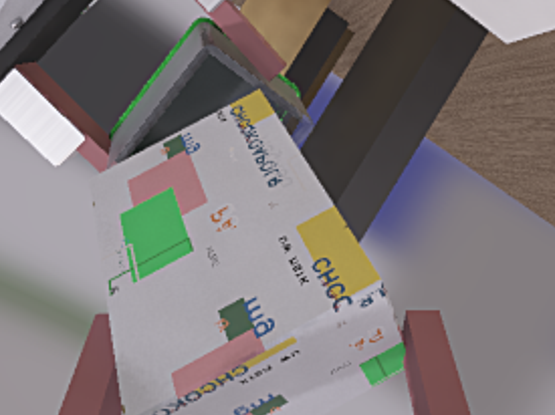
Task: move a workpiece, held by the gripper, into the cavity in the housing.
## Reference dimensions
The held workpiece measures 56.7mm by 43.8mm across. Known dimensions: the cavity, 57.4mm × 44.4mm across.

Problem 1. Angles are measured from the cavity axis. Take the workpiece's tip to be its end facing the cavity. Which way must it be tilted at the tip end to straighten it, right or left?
right
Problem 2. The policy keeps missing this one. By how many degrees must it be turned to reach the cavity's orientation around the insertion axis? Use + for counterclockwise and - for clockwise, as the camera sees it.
26°
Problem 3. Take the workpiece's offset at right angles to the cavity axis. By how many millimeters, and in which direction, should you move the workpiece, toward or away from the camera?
3 mm away from the camera
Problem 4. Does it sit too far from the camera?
No.
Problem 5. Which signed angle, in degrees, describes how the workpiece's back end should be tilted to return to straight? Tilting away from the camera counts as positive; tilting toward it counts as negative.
-11°
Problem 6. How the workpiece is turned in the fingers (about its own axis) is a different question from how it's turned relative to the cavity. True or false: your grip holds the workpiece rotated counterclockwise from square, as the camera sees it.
True
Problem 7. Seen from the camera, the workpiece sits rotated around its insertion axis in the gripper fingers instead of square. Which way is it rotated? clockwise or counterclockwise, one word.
counterclockwise
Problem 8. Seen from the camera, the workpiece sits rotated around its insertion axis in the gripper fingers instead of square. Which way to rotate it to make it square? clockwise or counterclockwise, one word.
clockwise
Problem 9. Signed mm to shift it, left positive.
-3 mm
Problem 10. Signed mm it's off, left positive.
3 mm
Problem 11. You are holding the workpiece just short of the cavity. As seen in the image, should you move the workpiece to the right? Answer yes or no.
Yes
